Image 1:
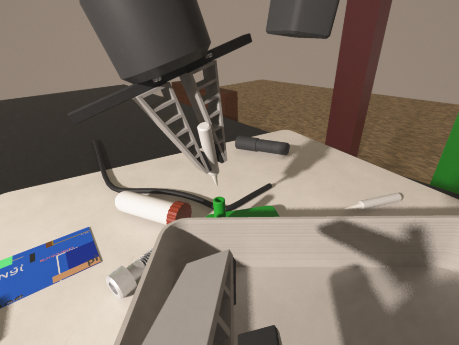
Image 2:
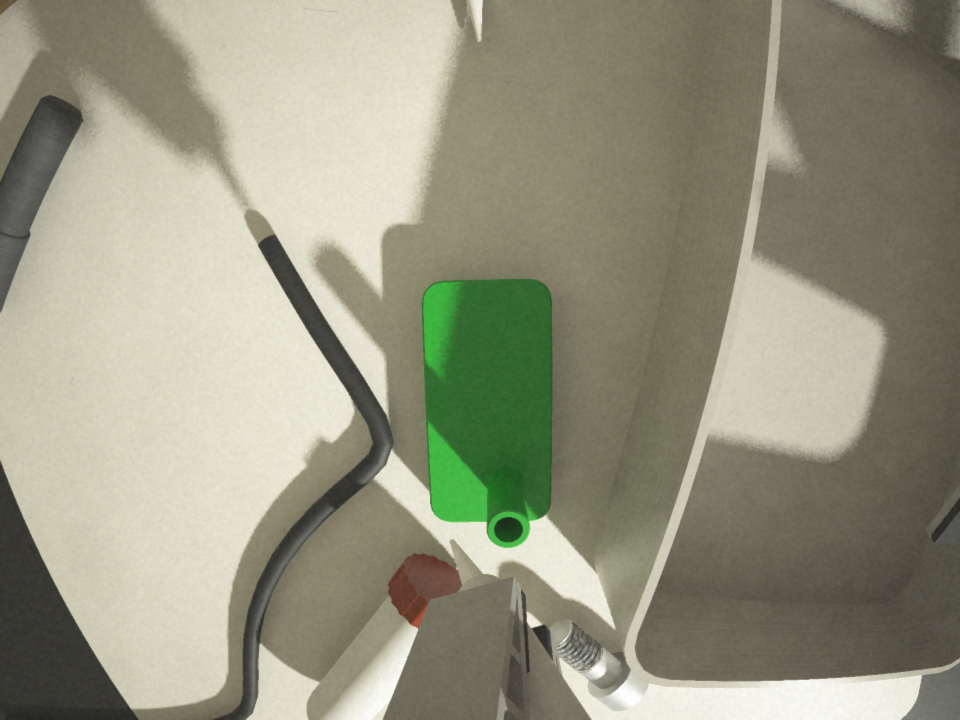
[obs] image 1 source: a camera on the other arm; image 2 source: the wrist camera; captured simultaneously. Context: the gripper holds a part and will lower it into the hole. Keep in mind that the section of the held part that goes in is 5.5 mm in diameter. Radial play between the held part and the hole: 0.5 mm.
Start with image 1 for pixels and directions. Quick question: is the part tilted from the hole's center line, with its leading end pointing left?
no
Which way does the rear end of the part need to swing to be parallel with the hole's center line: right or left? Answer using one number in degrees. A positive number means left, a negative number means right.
-5.0
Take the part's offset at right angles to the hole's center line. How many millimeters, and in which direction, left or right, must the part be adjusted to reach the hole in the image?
1.0 mm, right
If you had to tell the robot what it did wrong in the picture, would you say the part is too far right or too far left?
I'd say it's too far left.
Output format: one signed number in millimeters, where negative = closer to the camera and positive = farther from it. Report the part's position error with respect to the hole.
12.2
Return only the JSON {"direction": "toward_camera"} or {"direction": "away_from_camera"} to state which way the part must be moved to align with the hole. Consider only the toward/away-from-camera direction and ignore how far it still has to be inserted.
{"direction": "toward_camera"}
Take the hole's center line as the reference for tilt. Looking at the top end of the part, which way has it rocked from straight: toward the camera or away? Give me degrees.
Toward the camera, 21.3°
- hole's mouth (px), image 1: (219, 199)
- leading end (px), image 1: (216, 185)
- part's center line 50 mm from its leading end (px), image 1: (207, 142)
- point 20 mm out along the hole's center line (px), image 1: (217, 178)
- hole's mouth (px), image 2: (508, 529)
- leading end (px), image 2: (452, 541)
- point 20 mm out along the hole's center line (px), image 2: (510, 574)
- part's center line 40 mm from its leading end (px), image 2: (525, 671)
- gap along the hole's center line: 6.2 mm
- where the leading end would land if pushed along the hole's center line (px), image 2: (453, 528)
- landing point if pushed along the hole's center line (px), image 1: (217, 191)
